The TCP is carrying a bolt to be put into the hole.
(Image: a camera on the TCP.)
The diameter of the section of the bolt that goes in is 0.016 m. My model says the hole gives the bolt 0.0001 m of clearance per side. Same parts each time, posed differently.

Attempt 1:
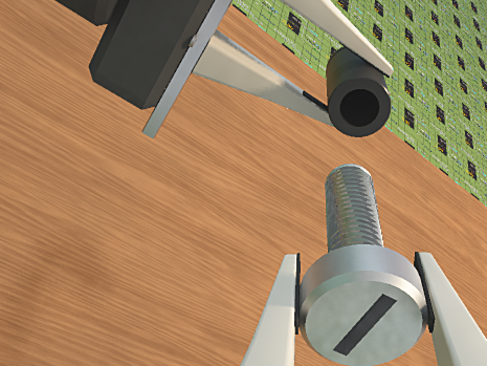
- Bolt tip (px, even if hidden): [348, 183]
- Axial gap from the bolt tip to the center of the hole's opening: 58 mm

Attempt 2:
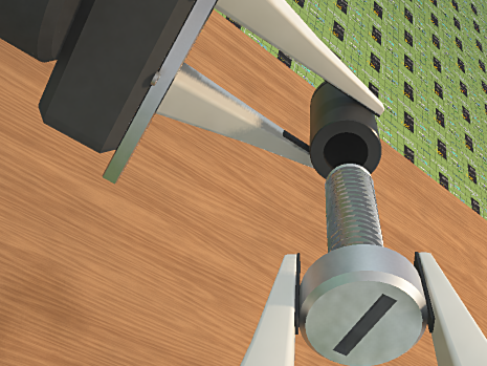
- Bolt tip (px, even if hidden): [348, 183]
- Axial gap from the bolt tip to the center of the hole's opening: 22 mm

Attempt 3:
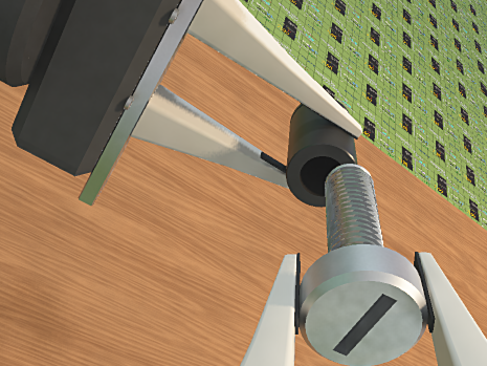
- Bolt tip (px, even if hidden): [348, 183]
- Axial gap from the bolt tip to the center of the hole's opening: 16 mm

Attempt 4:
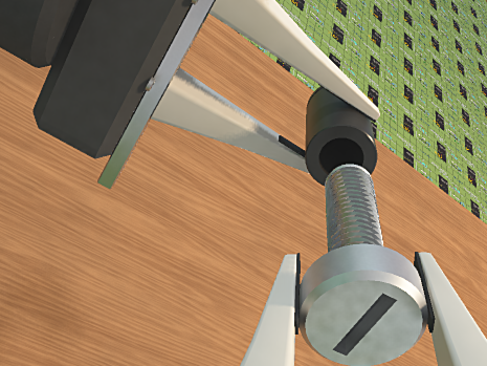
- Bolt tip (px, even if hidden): [348, 184]
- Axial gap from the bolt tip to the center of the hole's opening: 21 mm
